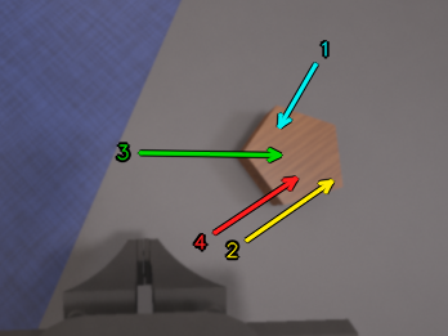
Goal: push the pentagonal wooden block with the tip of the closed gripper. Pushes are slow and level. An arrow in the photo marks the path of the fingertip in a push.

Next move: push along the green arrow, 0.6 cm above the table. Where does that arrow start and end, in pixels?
From [140, 152] to [279, 155]

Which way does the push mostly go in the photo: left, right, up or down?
right

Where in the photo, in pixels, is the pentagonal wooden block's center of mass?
[289, 156]

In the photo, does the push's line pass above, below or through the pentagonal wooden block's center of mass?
Through it

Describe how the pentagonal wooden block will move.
It slides along with almost no turn.
